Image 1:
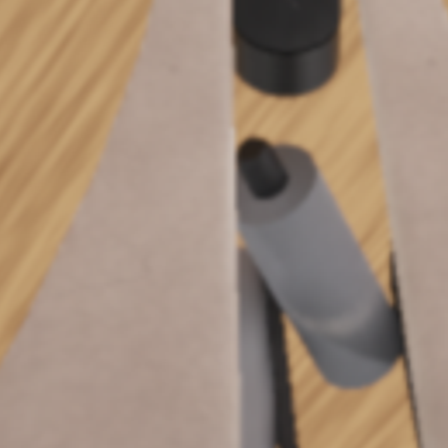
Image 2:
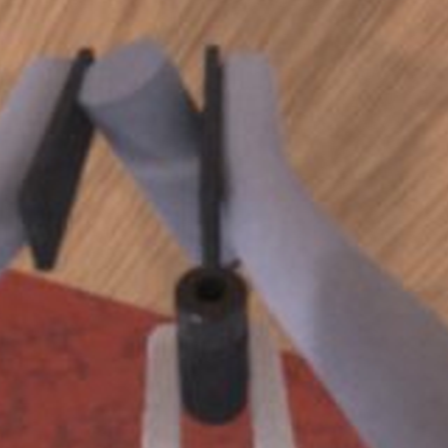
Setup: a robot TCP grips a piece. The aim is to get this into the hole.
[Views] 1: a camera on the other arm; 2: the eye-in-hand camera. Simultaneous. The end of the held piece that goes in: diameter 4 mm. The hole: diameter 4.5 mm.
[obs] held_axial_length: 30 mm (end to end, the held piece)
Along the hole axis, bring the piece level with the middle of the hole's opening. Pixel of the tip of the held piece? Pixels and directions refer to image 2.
[236, 306]
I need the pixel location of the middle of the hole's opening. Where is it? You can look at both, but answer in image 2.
[210, 289]
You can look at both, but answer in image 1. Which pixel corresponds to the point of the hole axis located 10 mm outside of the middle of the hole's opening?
[284, 131]
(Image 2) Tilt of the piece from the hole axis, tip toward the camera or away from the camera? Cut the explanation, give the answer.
away
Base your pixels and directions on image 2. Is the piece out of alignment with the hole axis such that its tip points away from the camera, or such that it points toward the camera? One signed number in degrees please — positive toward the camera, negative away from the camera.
-5
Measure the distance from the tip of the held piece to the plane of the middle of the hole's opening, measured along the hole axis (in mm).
8.7 mm
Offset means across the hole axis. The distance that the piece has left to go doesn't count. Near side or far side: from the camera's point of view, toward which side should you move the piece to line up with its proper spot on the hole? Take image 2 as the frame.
Far side
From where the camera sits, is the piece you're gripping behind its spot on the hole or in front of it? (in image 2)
In front
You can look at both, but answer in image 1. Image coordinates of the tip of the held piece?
[250, 148]
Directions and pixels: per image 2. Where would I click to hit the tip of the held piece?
[236, 258]
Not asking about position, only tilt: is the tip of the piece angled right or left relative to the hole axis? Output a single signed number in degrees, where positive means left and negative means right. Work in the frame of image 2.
-21
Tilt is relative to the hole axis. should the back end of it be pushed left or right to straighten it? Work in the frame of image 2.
right
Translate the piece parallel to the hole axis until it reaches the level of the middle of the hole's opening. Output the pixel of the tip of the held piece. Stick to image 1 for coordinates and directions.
[250, 84]
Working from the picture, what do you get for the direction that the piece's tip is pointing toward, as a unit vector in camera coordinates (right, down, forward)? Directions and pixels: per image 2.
[0.38, 0.73, 0.57]
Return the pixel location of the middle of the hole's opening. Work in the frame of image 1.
[285, 58]
